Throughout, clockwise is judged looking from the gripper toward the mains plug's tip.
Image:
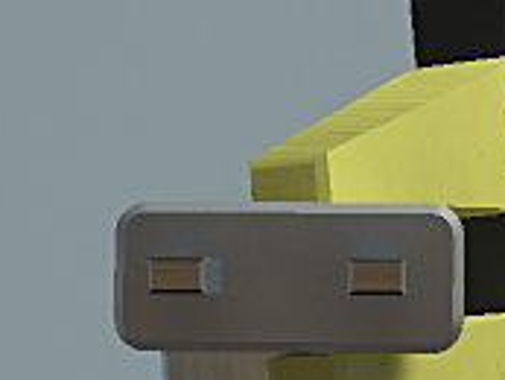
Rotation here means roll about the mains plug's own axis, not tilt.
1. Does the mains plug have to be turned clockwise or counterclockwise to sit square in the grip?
clockwise
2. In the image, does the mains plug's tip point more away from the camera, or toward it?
toward
